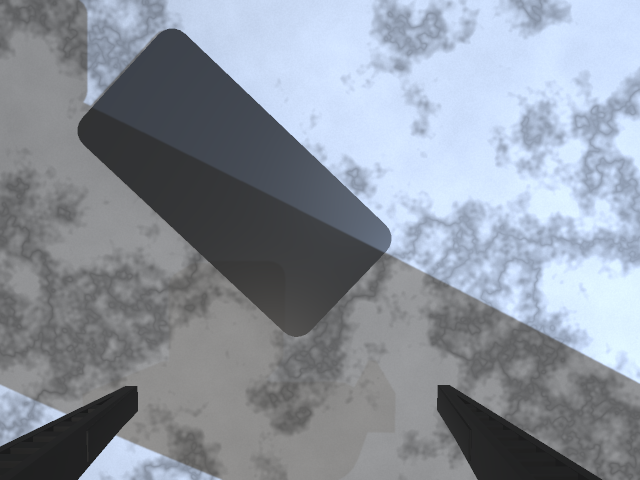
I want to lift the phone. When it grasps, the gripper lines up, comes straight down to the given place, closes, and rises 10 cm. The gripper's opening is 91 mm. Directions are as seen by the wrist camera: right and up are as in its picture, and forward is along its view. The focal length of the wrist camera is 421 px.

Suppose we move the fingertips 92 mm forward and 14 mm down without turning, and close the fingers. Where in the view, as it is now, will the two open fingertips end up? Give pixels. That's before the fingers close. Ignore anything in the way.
[214, 358] and [388, 357]

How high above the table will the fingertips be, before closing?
4 mm

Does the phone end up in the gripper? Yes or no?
No

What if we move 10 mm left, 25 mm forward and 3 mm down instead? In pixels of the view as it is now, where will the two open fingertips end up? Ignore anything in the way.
[139, 380] and [390, 379]

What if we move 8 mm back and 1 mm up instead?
[126, 404] and [444, 403]
